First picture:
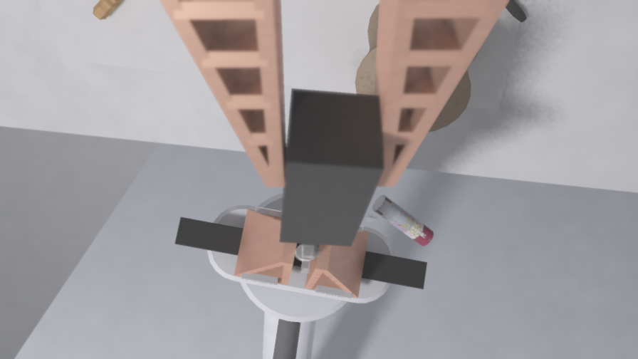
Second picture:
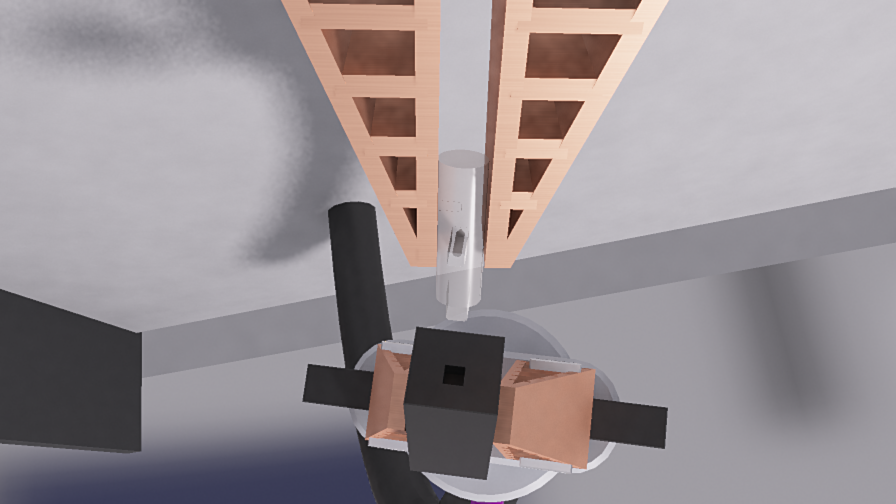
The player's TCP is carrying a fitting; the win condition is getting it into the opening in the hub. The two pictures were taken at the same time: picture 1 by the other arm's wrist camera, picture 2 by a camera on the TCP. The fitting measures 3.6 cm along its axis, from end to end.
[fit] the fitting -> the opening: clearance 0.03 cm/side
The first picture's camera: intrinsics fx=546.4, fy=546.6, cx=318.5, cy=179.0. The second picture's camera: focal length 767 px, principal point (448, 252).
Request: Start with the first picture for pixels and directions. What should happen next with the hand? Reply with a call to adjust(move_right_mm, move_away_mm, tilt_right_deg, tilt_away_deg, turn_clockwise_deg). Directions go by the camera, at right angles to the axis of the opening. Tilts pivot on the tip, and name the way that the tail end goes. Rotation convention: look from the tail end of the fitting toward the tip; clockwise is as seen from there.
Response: adjust(0.2, -0.1, 2, -18, 0)
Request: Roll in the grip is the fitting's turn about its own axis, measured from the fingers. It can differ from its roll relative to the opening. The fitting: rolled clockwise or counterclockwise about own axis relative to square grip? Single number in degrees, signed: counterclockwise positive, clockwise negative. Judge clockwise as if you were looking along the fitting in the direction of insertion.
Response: -7
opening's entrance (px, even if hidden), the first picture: (316, 218)
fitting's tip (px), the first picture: (308, 251)
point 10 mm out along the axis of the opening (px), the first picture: (313, 231)
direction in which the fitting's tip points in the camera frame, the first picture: [0.06, -0.16, -0.98]
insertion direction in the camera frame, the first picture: [0.10, -0.46, -0.88]
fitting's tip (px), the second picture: (457, 315)
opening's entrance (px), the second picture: (454, 375)
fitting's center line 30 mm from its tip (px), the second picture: (462, 189)
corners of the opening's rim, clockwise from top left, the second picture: (445, 364), (465, 367), (463, 385), (442, 383)
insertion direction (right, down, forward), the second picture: [-0.01, 0.55, 0.84]
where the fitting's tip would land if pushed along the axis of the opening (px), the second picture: (455, 374)
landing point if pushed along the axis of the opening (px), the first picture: (316, 218)
